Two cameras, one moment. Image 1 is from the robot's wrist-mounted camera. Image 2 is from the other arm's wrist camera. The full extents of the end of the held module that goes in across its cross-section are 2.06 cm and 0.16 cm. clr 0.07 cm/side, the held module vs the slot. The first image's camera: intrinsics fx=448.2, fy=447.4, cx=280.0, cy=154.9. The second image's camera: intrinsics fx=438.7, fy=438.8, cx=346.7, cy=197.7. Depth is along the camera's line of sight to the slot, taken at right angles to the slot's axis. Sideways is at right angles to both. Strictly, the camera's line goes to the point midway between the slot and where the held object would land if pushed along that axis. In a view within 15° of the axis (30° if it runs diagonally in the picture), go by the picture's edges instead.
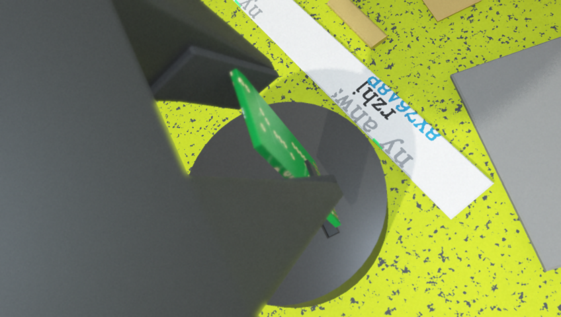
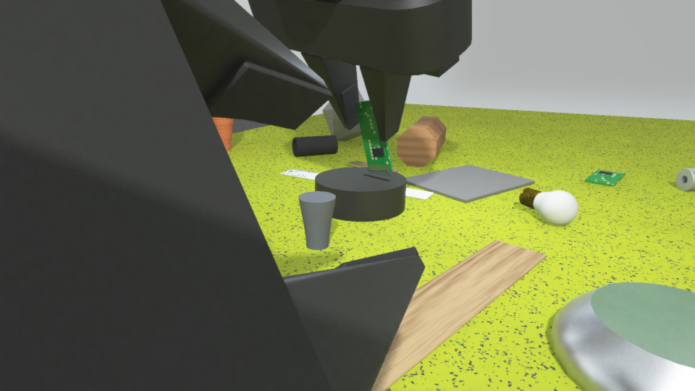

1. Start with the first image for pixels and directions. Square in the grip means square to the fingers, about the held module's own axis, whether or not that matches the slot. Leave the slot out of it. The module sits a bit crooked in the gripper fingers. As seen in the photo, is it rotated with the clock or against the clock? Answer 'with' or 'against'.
with

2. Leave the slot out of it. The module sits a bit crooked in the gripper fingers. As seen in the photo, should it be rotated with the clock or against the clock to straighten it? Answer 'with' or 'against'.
against

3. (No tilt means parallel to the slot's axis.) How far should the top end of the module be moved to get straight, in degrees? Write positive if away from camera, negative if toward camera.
-11°

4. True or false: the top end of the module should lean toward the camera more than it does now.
True

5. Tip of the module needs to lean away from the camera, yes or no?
Yes

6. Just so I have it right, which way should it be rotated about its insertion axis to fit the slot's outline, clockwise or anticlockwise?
Anticlockwise

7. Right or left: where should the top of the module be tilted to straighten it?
right

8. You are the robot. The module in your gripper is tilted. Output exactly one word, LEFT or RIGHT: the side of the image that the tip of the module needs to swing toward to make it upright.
LEFT

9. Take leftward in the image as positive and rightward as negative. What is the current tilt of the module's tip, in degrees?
-6°

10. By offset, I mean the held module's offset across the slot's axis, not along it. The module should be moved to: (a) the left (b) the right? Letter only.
a

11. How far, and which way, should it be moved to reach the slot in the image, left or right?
3.1 mm left
